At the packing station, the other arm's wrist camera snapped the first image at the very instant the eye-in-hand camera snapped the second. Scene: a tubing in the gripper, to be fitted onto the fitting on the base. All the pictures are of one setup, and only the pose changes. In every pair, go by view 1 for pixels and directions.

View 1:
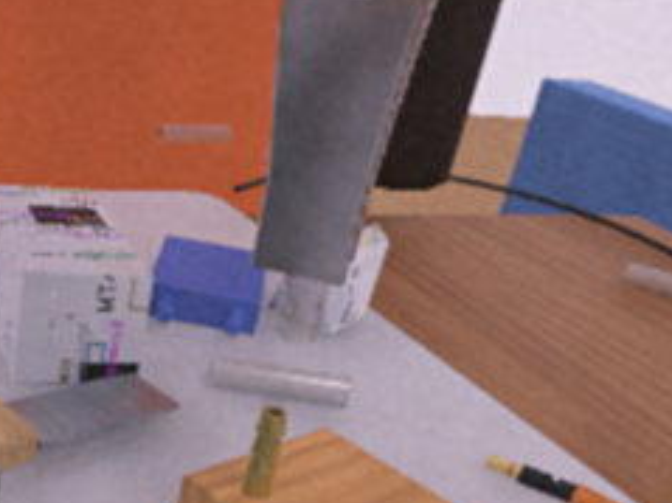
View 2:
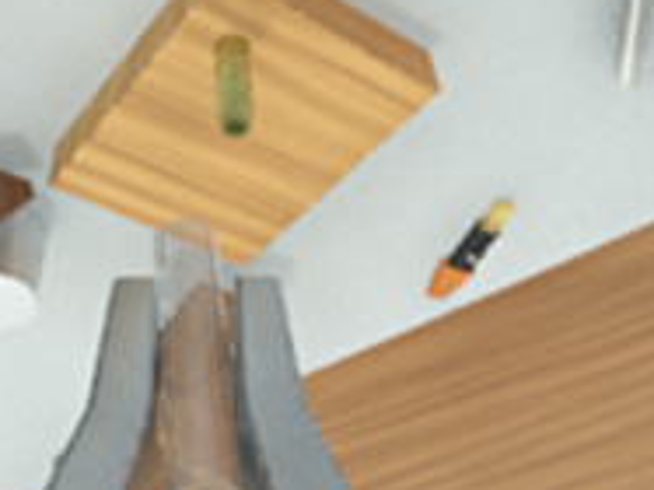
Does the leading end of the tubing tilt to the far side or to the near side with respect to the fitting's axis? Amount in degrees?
4 deg to the near side
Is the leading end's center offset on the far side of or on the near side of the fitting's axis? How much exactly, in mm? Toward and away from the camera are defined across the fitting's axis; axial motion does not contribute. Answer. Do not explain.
8.8 mm to the near side
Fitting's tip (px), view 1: (274, 411)
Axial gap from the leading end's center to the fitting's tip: 22.9 mm

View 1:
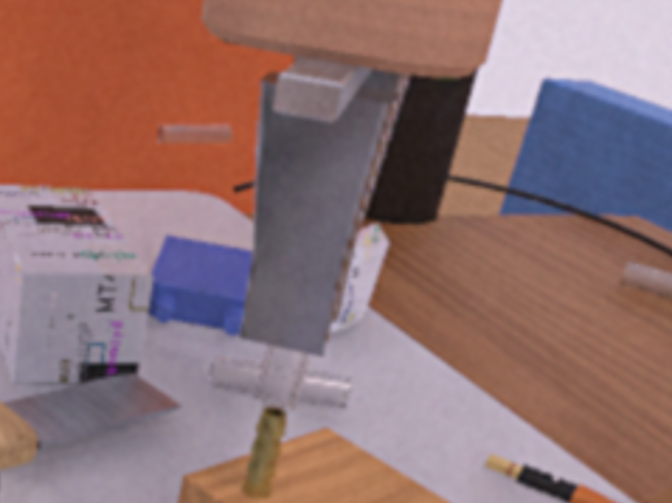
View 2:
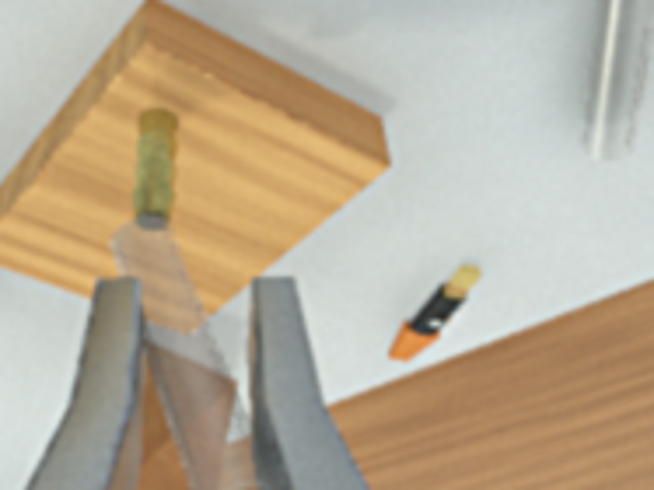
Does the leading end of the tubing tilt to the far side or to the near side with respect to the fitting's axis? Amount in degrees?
19 deg to the near side
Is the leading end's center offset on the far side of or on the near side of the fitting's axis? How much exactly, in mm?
1.6 mm to the near side
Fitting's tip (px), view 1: (274, 411)
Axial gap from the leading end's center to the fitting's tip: 3.1 mm

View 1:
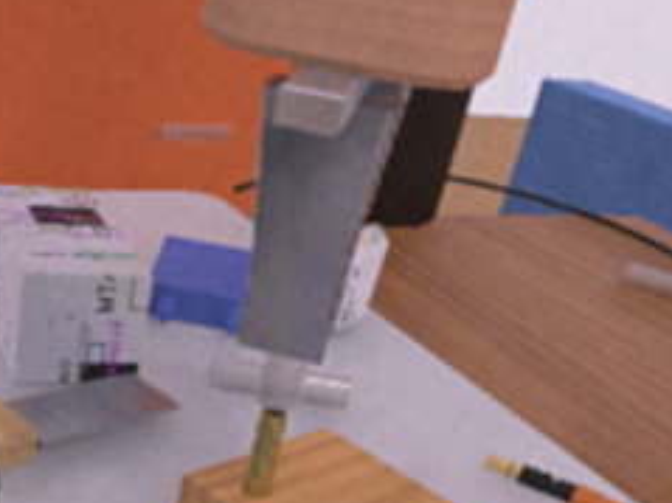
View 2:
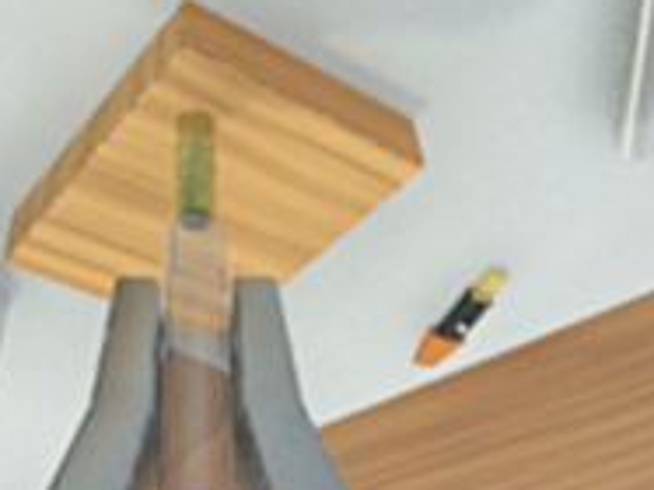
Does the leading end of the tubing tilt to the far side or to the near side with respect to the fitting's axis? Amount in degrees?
0 deg
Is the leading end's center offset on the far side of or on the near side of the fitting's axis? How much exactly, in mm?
0.0 mm
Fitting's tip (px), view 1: (274, 411)
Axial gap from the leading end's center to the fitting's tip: 2.6 mm

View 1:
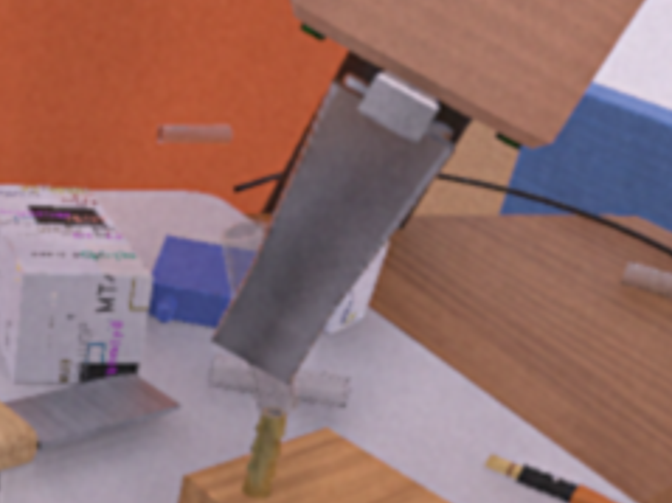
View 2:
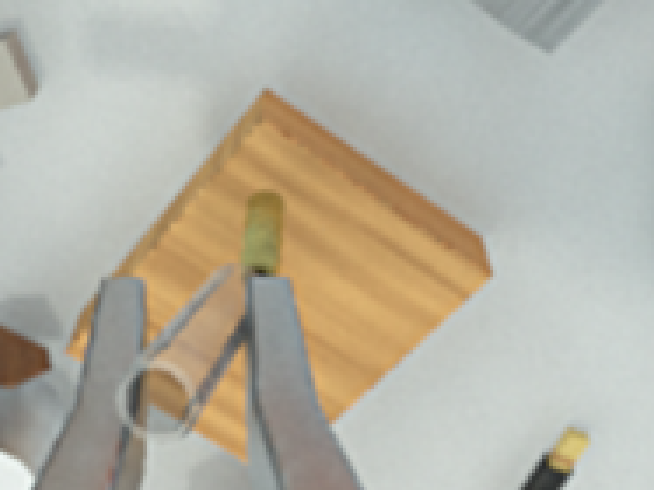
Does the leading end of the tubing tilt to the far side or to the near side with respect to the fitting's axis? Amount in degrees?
7 deg to the far side
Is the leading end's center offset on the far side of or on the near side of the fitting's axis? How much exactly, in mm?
3.3 mm to the near side
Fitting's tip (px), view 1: (274, 411)
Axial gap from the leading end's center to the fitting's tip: 3.3 mm

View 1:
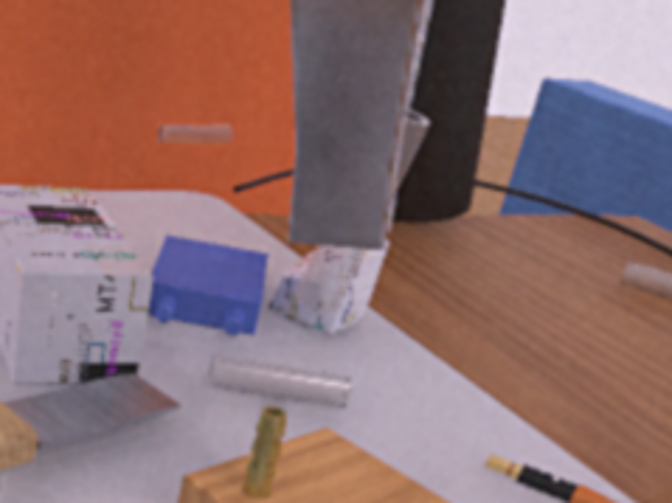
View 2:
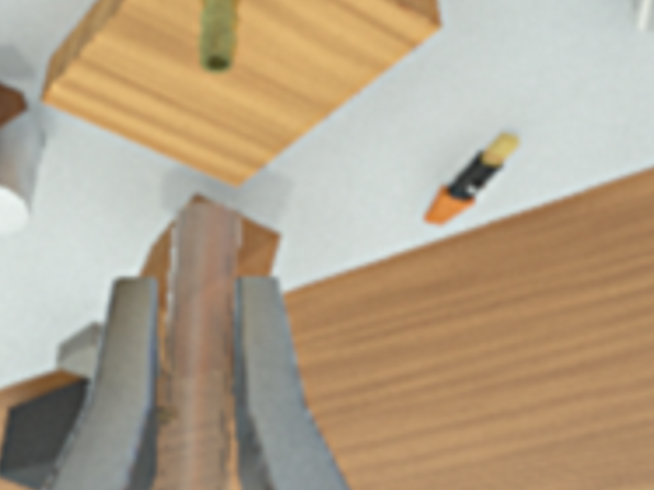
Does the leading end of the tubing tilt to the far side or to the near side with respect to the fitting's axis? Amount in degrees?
1 deg to the far side
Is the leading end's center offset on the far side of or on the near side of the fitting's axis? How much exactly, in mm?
0.1 mm to the near side
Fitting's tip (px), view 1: (274, 411)
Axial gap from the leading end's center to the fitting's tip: 27.6 mm

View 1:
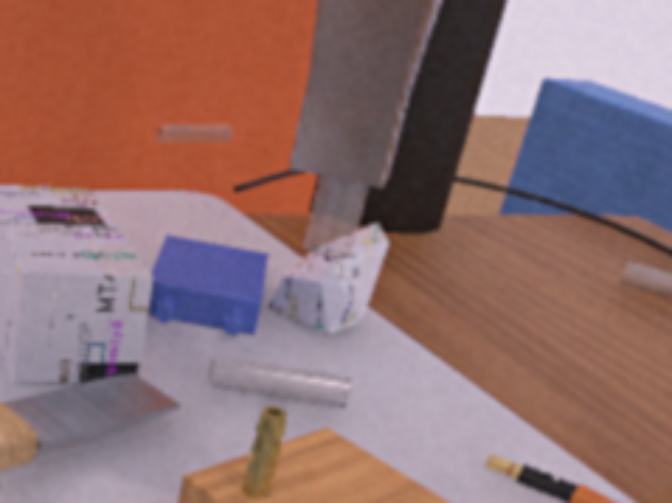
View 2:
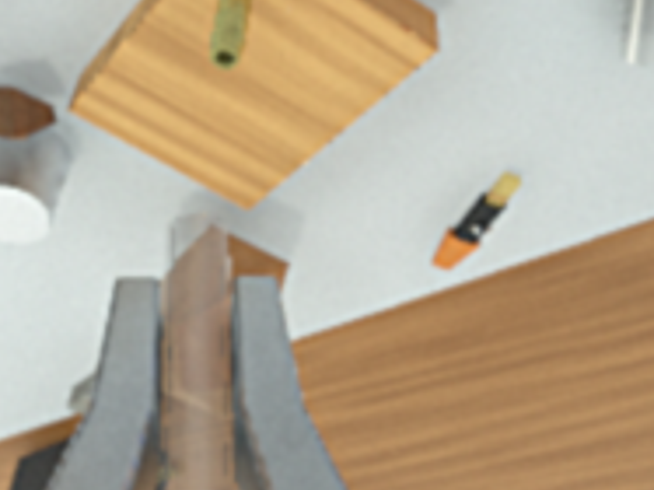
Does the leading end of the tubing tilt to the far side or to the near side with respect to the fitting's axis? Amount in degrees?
8 deg to the near side
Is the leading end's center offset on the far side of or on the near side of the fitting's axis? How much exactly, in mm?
0.1 mm to the near side
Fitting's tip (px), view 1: (274, 411)
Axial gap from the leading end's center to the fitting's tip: 39.0 mm
